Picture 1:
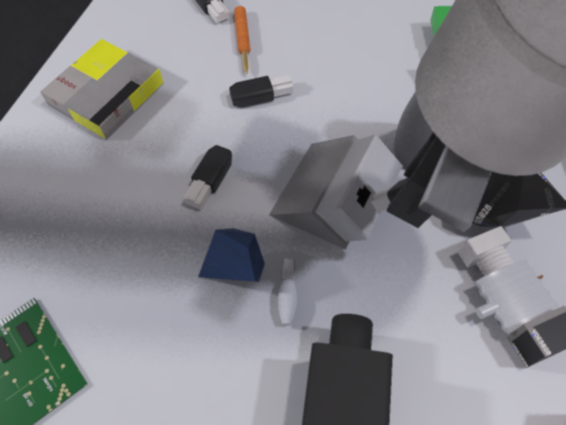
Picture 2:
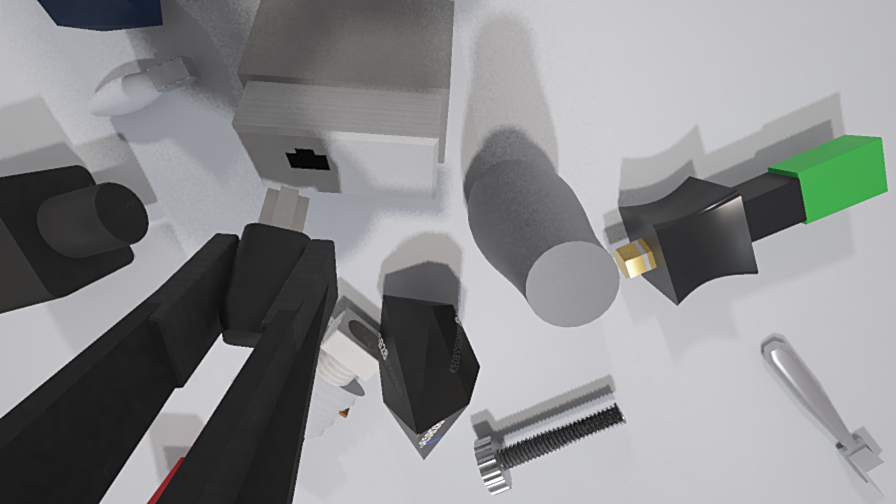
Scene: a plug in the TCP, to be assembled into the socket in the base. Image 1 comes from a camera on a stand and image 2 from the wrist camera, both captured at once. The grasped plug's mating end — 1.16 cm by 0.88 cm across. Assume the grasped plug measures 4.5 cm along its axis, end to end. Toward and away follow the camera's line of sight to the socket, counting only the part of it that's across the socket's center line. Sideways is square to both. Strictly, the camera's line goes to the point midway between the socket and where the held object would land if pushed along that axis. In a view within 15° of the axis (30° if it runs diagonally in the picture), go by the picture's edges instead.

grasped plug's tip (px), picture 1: (379, 202)
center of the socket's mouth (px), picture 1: (363, 196)
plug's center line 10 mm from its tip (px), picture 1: (392, 198)
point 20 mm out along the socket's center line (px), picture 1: (389, 192)
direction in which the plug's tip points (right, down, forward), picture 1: [-0.53, 0.23, 0.82]
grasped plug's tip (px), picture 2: (288, 199)
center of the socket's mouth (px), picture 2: (308, 161)
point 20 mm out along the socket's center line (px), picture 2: (294, 216)
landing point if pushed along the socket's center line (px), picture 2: (296, 166)
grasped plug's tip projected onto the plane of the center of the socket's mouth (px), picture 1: (363, 204)
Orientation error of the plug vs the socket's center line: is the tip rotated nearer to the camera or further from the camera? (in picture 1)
further
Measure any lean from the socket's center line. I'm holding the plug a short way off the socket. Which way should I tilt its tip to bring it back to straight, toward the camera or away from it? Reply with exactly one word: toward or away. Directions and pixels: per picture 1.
toward
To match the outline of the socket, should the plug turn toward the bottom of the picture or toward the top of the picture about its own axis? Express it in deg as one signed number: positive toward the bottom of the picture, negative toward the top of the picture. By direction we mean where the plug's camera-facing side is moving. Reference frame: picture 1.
21
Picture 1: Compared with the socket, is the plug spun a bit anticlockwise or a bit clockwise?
clockwise
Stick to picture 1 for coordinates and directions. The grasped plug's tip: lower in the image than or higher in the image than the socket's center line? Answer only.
lower
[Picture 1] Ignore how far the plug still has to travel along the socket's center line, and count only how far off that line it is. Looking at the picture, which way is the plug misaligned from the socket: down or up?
Down
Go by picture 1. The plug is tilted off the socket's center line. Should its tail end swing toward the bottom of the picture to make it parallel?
yes
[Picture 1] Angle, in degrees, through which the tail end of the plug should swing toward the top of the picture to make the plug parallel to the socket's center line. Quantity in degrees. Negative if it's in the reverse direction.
-8
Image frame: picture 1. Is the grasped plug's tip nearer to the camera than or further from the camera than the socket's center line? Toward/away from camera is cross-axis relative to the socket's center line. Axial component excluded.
nearer
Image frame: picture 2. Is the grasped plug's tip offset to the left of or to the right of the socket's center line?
left
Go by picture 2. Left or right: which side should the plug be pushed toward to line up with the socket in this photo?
right
